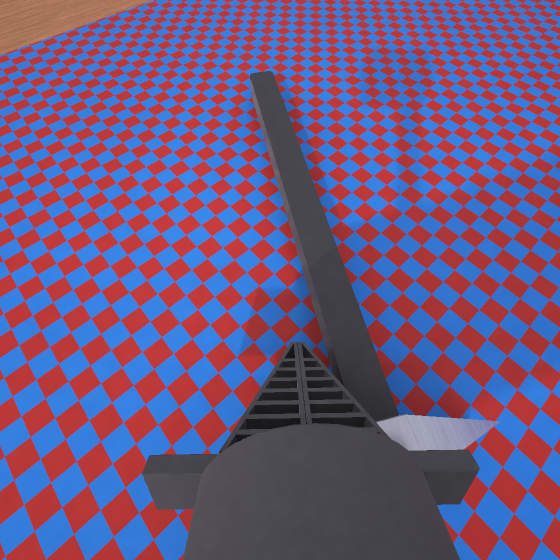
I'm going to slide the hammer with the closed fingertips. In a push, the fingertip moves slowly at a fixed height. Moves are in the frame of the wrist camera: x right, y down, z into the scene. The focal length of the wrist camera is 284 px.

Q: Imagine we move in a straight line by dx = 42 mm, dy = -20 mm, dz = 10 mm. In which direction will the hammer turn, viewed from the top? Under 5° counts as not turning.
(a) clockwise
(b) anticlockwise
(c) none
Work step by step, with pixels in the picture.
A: The push goes from [297, 351] to [377, 306].
In the picture, it goes mostly right.
The center of mass is at [358, 389].
The push's line passes above the center of mass.
Pushing right, above the center of mass, turns it clockwise.
Answer: a

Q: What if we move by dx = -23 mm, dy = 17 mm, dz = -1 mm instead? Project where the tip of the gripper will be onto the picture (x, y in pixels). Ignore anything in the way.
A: [249, 386]
